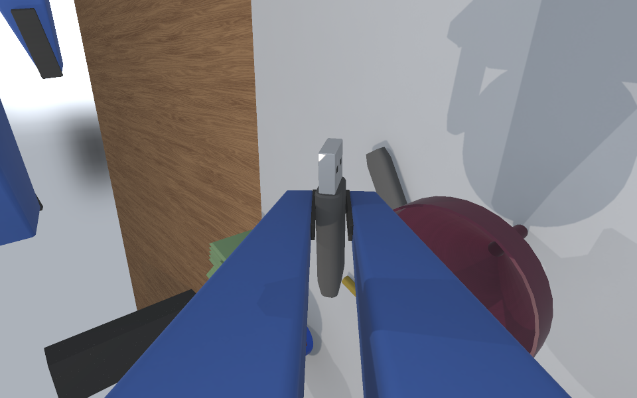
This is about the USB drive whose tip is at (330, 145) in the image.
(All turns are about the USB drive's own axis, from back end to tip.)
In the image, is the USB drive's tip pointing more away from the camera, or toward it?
toward

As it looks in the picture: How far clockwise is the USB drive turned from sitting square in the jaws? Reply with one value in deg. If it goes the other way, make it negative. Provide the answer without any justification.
12.4
